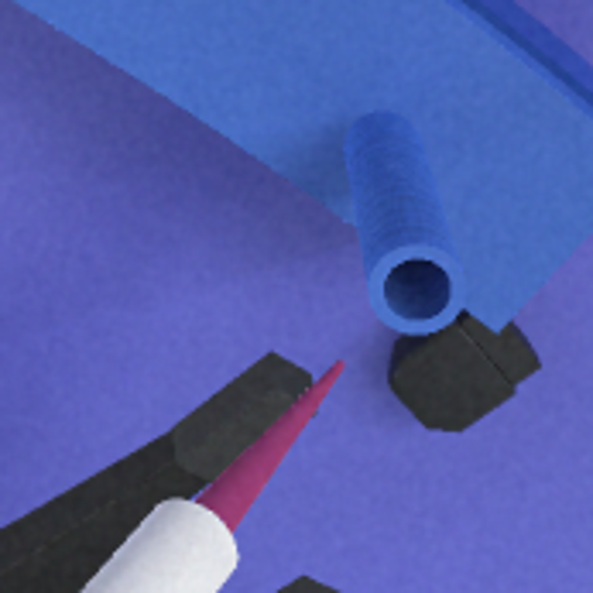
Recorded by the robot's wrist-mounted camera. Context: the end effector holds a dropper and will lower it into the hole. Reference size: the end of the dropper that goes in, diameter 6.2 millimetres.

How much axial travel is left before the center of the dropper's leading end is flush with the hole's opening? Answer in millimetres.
11 mm

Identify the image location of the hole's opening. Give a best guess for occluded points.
(417, 290)

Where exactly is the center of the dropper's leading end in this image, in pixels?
(340, 364)

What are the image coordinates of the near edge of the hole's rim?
(412, 259)

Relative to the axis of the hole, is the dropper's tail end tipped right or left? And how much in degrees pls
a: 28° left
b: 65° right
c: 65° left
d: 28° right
a

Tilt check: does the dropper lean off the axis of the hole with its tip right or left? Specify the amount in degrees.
right, 28°

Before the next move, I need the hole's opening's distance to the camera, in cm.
19.7 cm

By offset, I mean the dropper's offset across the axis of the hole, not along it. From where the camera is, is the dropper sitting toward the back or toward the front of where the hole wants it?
back

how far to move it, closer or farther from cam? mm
closer, 4 mm

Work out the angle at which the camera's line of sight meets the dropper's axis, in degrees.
41°

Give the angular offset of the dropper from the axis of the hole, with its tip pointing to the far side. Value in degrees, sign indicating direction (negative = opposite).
-1

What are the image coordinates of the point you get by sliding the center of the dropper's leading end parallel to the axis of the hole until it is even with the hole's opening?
(336, 326)

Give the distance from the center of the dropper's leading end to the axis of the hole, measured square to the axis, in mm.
12 mm
